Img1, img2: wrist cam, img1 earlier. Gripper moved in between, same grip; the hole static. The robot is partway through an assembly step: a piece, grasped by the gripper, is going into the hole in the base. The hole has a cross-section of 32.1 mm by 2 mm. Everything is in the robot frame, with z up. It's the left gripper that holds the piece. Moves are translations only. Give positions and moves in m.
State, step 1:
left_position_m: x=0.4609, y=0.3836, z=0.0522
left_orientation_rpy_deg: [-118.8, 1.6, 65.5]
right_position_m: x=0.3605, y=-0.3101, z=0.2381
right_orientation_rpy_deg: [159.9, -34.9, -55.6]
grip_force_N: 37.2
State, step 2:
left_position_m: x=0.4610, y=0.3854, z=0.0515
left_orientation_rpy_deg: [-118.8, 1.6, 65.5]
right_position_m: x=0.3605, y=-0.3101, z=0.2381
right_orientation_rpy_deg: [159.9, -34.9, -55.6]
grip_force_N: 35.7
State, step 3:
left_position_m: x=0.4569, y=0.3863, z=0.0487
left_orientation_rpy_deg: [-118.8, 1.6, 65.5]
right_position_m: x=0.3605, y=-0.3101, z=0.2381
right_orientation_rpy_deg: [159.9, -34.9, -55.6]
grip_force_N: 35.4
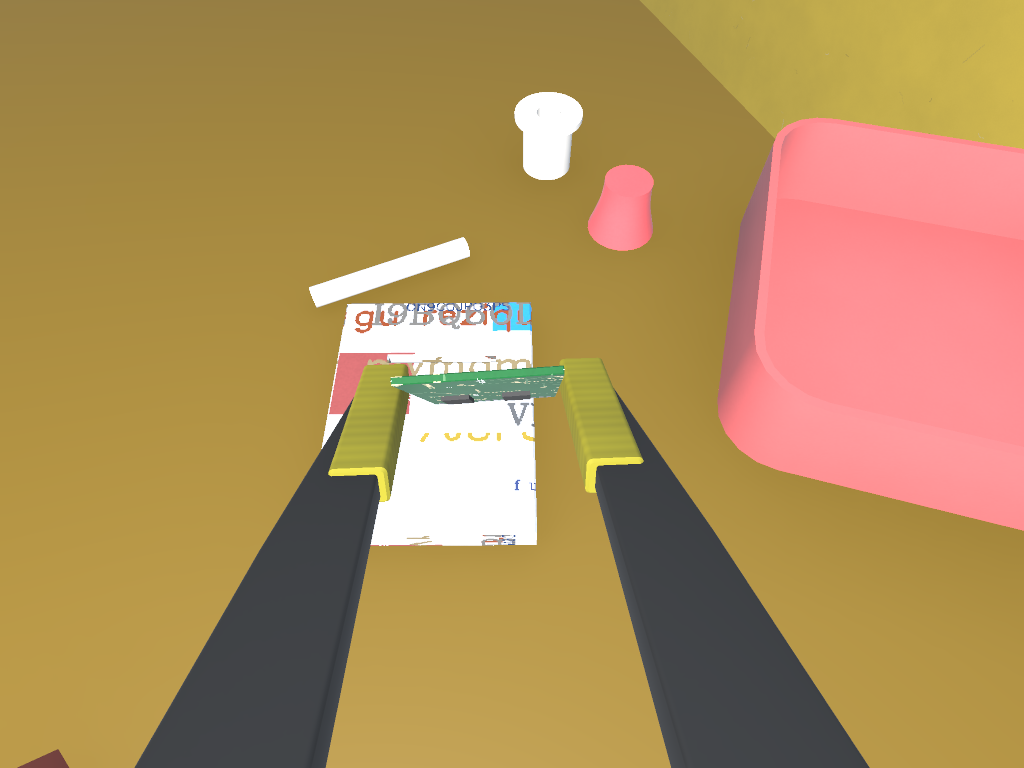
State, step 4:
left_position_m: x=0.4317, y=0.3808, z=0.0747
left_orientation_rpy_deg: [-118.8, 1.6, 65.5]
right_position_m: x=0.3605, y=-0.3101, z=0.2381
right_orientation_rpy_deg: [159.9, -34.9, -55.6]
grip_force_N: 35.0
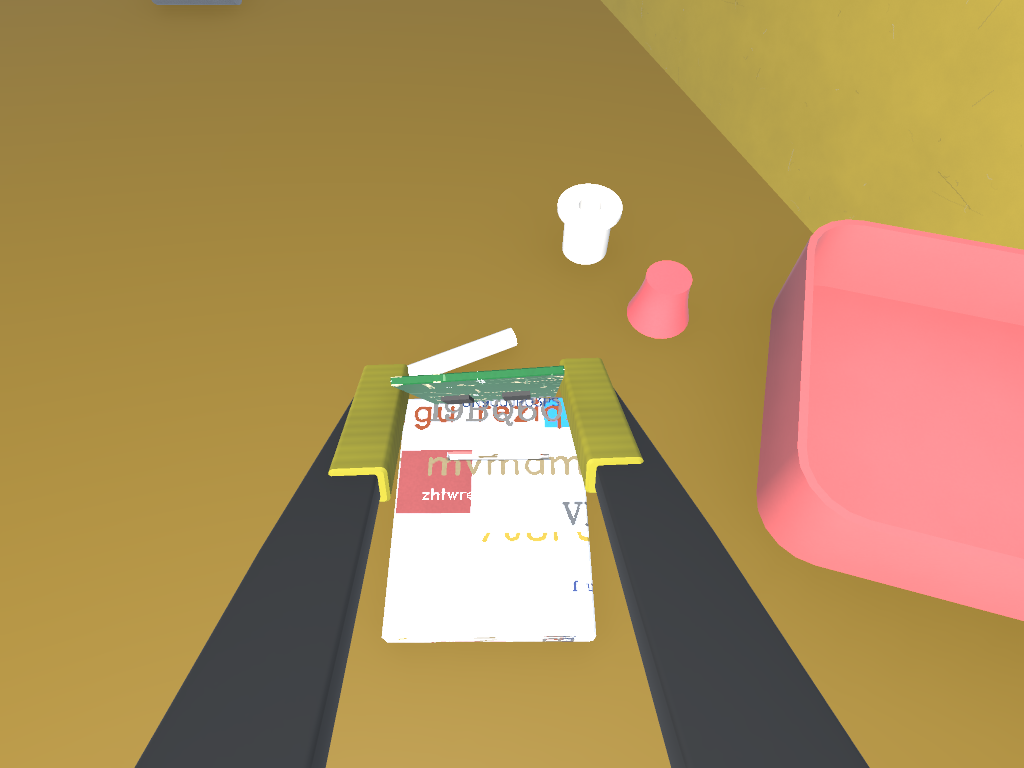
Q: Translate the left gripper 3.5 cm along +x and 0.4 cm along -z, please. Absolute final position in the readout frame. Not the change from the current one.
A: x=0.4667, y=0.3808, z=0.0707
